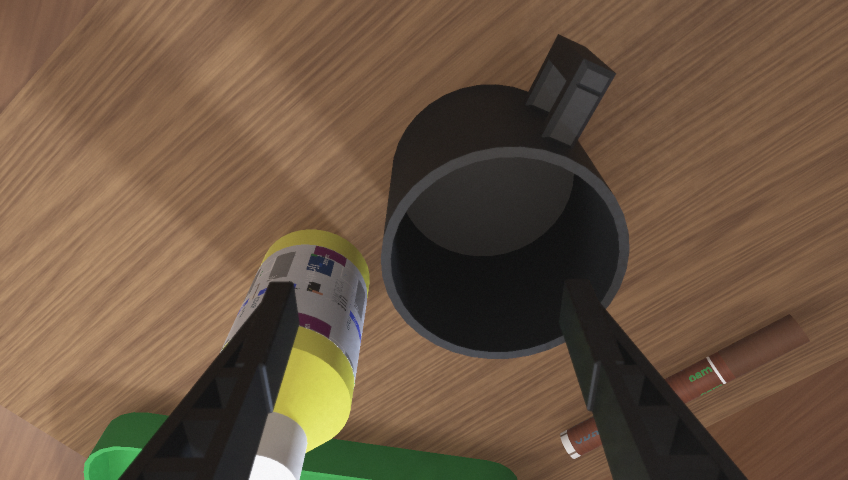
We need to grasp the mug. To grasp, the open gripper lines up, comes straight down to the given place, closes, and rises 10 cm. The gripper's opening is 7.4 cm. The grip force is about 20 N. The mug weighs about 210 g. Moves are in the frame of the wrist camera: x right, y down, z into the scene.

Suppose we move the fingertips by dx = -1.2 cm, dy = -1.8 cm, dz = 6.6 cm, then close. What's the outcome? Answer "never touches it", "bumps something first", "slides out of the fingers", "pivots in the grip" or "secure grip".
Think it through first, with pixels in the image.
Open fingertips: (301, 239) and (490, 238)
Their height above the table: 5.1 cm
Way in: clear.
The fingers overlap it by 2.5 cm from their tips.
Width at the pads: 0.4 cm
Once gripped, the pads press on it head-on.
Weight: about 210 g
Center of mass: (497, 196), 4.5 cm horizontally from the middle of where it's gripped
The pads can hold that.
Answer: secure grip
